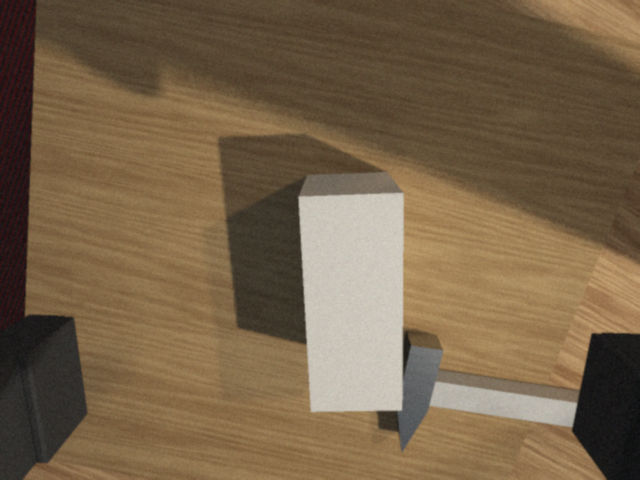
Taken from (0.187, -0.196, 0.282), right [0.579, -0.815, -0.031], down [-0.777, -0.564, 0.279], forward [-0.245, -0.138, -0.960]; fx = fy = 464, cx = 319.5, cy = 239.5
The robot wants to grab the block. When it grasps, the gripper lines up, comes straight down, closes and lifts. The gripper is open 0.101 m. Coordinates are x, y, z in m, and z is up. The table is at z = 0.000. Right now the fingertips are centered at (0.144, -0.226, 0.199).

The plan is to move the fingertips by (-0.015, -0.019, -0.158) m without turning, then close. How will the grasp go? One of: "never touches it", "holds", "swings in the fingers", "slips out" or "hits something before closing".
holds
